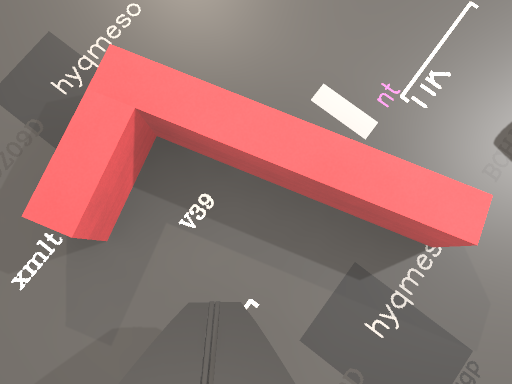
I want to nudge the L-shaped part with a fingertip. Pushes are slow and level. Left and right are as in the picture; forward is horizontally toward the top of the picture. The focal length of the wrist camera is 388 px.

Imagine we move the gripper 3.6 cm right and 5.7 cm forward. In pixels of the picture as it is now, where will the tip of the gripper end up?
(330, 126)

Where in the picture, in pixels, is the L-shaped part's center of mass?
(237, 157)

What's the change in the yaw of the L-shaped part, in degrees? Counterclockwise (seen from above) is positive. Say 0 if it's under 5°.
18
